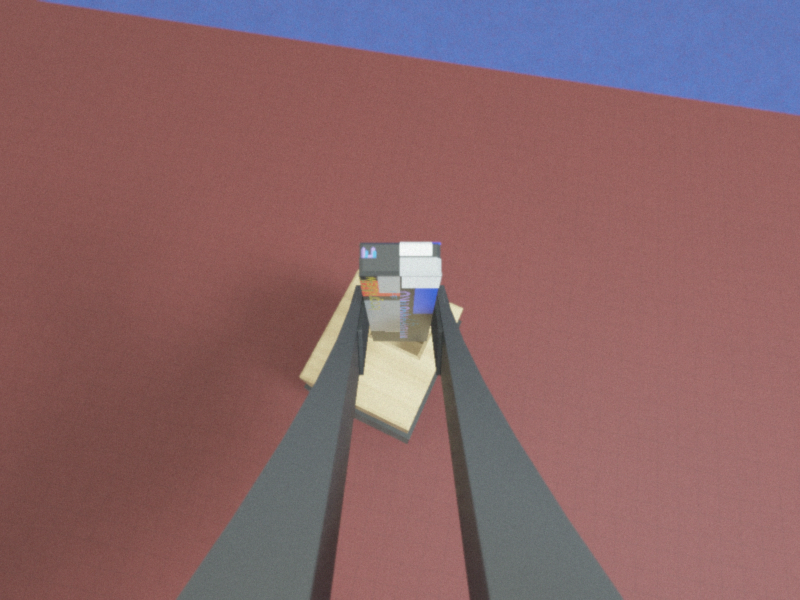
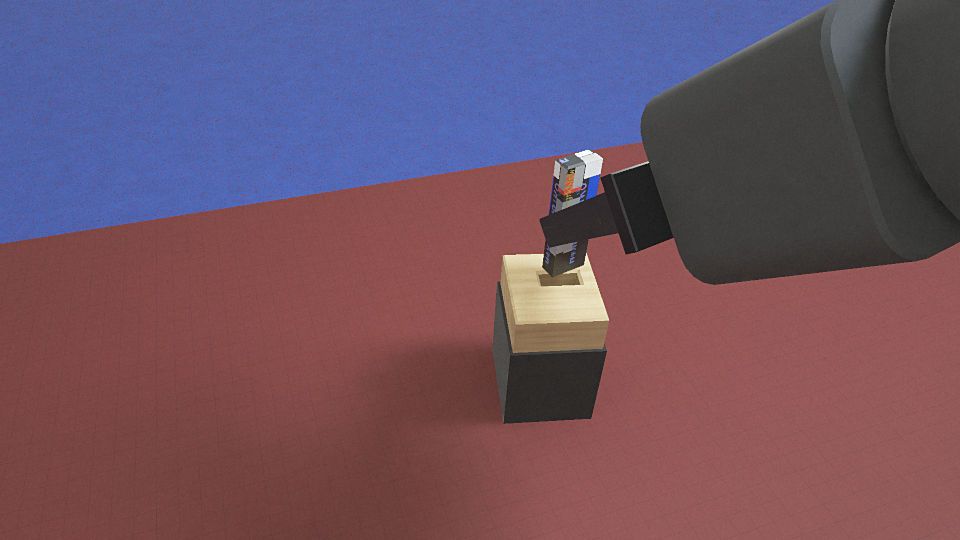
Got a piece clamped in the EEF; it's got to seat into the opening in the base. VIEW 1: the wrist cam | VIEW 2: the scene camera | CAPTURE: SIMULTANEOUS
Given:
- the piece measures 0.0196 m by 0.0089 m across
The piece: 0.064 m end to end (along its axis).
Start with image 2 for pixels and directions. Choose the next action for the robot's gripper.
Roll the piece 25.3° clockwise, as seen from its tail end. Shift the piece 1 mm left. Then slide it straight in.
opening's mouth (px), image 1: (398,333)
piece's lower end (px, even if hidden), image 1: (400,330)
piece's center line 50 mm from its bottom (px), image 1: (400,279)
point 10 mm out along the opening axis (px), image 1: (398,326)
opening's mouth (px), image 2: (559,277)
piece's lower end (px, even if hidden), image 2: (562,267)
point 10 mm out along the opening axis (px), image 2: (561,262)
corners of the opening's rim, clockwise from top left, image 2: (538,272), (577,270), (580,283), (541,284)
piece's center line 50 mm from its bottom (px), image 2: (575,183)
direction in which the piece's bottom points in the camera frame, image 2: [-0.04, 0.76, 0.65]
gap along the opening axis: 7 mm
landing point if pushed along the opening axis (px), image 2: (561,278)
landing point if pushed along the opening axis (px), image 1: (400,335)
